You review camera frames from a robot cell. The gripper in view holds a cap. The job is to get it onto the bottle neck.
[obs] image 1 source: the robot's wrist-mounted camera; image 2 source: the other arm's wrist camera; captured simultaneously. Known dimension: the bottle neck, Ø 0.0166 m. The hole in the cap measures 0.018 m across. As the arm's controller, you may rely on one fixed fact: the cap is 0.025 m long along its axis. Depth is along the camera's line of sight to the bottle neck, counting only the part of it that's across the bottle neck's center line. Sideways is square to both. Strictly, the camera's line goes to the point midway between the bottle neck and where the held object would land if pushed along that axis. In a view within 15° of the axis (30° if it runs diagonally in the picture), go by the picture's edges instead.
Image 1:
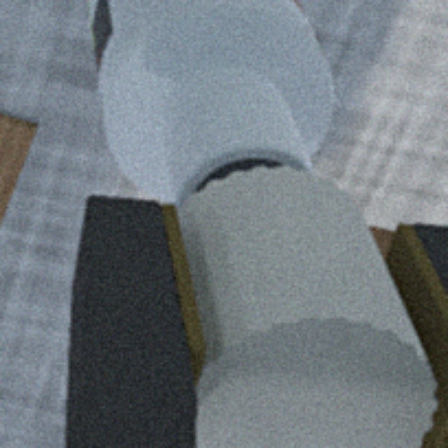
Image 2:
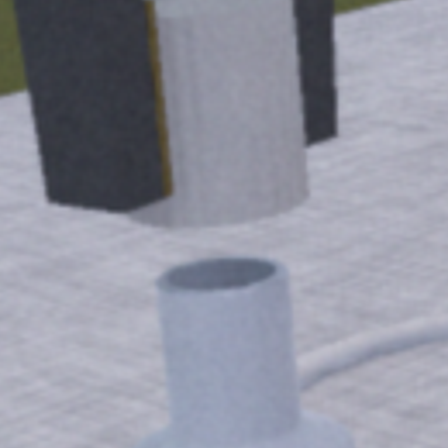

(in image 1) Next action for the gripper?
It's lined up and straight, so guide it straight on.

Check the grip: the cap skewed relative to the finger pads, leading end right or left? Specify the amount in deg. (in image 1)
0°
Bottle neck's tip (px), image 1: (247,210)
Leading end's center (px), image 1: (260,257)
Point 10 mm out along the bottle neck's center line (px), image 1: (262,260)
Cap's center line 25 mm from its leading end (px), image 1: (306,414)
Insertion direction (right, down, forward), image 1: [0.02, -0.60, 0.80]
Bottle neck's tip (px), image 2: (221,273)
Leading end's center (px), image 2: (217,203)
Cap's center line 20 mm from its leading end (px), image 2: (200,42)
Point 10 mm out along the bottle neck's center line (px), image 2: (214,195)
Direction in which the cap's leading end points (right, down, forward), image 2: [0.07, 0.96, 0.27]
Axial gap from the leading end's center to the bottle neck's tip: 9.1 mm
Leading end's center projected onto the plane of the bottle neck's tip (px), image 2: (224,274)
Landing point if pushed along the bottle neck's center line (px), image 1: (247,212)
